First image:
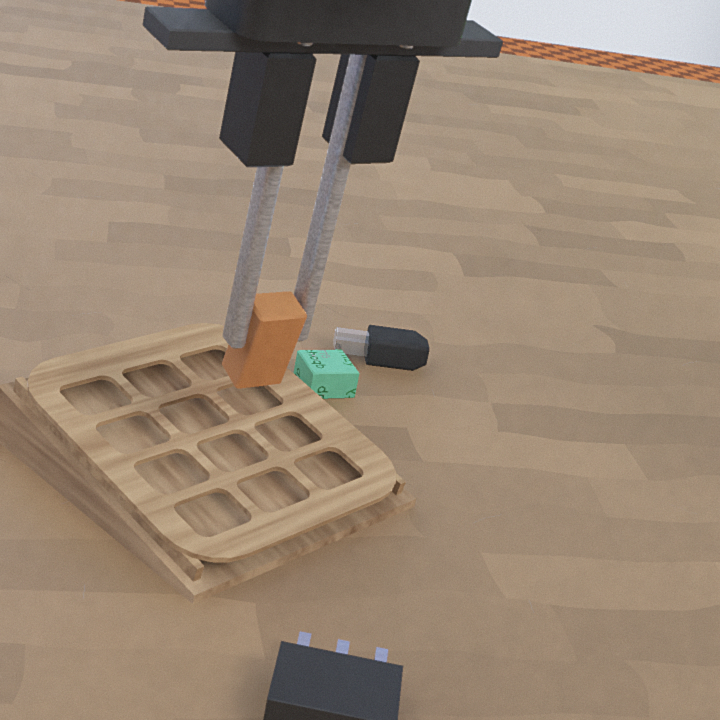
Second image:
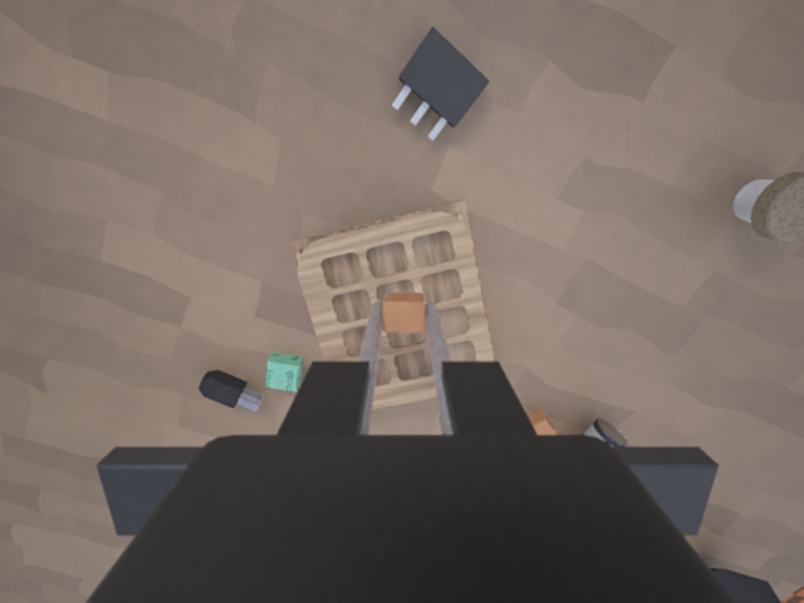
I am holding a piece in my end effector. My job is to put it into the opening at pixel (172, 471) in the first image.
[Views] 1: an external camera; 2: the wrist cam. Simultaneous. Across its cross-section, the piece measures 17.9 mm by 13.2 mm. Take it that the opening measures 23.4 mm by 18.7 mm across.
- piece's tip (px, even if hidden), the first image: (250,374)
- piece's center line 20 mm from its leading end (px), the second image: (404,312)
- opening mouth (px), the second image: (441,287)
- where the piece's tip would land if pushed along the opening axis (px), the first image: (224,462)
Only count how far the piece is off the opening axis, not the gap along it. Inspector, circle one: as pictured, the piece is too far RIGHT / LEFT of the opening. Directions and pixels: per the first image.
Right
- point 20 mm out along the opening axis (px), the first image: (184,426)
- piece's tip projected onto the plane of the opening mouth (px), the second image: (407,287)
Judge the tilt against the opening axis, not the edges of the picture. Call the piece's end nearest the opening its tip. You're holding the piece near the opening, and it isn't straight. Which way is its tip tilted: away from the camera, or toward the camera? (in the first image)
away
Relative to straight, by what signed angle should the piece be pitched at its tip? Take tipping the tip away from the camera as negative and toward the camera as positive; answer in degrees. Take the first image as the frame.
+6°
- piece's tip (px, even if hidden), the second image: (404,305)
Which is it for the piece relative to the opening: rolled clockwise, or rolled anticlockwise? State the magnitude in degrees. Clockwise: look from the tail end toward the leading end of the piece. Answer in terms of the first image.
14° clockwise
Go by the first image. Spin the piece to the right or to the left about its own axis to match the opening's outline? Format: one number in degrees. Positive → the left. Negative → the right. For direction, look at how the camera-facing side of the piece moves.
-14
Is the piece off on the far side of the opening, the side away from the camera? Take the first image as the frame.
Yes
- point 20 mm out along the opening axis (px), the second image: (443,295)
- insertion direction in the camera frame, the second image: [0.04, -0.26, 0.96]
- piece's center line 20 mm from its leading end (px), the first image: (267,330)
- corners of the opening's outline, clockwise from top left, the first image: (129,463), (182,446), (215,478), (161,497)
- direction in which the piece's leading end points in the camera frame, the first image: [-0.32, 0.73, 0.61]
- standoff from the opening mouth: 39 mm
